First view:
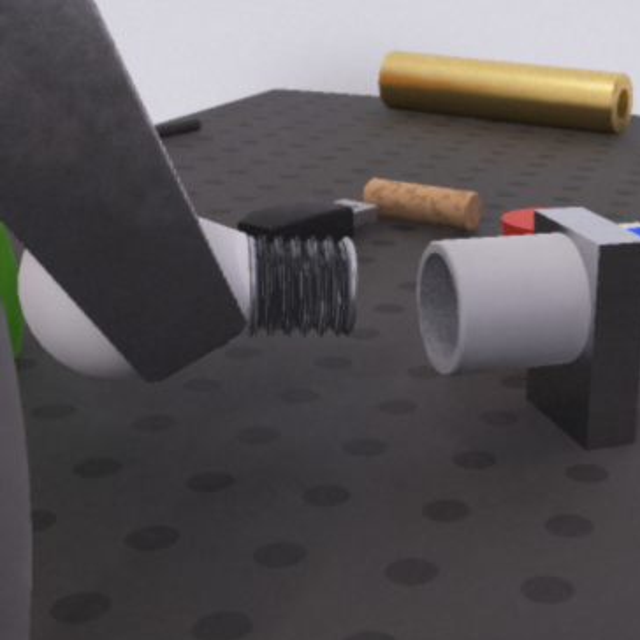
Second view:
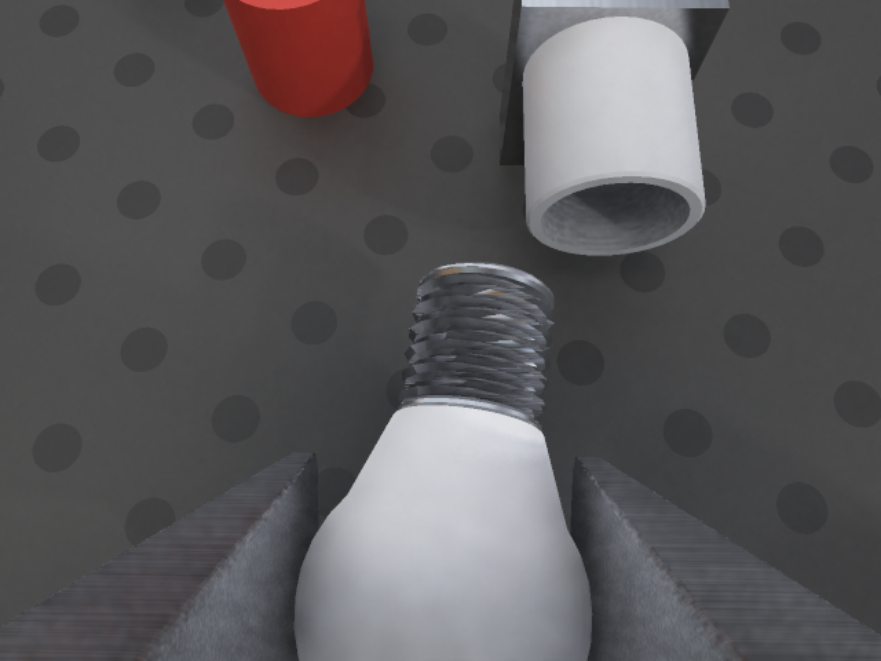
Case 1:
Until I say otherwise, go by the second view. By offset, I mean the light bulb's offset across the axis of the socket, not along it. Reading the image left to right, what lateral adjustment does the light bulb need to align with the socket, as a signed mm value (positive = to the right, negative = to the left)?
+15.7 mm
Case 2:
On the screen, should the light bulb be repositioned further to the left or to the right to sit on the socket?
It should be repositioned further to the right.
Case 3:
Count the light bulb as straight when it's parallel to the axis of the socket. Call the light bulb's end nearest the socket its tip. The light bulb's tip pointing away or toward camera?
away
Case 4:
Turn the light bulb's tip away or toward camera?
toward
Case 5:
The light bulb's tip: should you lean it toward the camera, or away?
toward
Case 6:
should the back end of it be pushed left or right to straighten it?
right
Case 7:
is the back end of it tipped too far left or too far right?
left
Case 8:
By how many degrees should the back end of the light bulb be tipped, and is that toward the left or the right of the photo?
7.2°, toward the right.
